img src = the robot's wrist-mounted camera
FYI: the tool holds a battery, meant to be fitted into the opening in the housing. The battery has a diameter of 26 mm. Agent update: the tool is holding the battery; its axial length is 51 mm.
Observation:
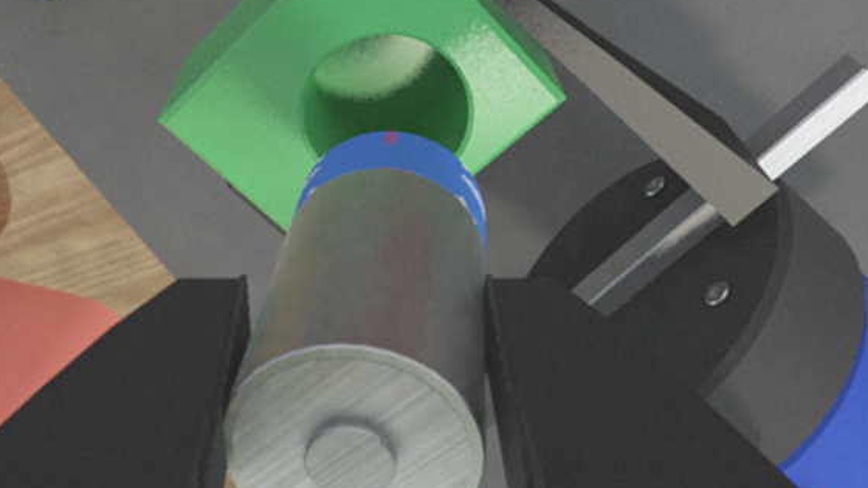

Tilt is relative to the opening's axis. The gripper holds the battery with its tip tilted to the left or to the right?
The tip is tilted to the right.
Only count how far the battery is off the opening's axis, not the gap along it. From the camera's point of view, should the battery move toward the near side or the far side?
Toward the near side.
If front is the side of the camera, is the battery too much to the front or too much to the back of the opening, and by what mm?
Too much to the back, 2.0 mm.
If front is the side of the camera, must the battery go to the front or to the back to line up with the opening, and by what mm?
To the front, 2.0 mm.
